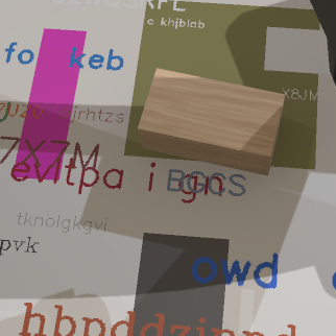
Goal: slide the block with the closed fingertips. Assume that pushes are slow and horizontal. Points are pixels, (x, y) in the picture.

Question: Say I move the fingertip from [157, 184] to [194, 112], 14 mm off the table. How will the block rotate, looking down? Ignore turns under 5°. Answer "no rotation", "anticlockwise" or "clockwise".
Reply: clockwise
